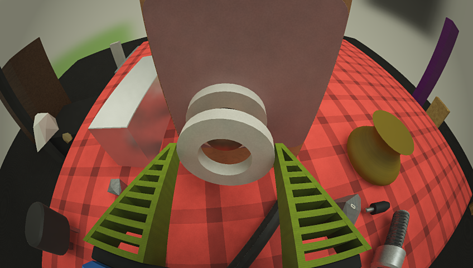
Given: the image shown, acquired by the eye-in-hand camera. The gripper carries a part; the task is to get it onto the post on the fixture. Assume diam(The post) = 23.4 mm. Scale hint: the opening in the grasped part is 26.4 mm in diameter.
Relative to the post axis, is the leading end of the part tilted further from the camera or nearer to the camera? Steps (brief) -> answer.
If it were straight, the part would be seen about 54° from end-on
It's seen about 46° from end-on
Its rear end leans 54 - 46 = 8° nearer to the camera, so its leading end points further from the camera
Answer: Further

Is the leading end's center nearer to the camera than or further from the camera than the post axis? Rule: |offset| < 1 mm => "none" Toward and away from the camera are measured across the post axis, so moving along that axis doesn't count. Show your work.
Leading end at [226, 147], post at [225, 140]
Gap along the axis ≈ 6.5 mm
Pushed straight on, it lands at [226, 138]
Its miss has a component of 2.1 px nearer to the camera
Scale that way ≈ 1.18 px/mm
Offset = 2.1 / 1.18 = 1.8 mm
Answer: Nearer

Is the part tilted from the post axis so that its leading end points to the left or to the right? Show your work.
Leading end at [226, 147]
10 mm back along its center line: [223, 163]
If it were straight, that would be at [225, 165]
The difference has a component of 1.6 px to the left
At about 2.14 px/mm, that's 1.6 / 2.14 = 0.7 mm
Its rear end leans asin(0.7 / 10) = 4° that way, so its leading end points to the right
Answer: Right

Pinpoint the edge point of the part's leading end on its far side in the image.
[224, 174]

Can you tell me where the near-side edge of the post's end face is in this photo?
[225, 127]

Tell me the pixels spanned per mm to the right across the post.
1.9

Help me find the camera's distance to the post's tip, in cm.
9.2 cm

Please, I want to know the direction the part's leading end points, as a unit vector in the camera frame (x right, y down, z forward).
[0.07, -0.66, 0.75]

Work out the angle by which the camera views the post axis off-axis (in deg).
52
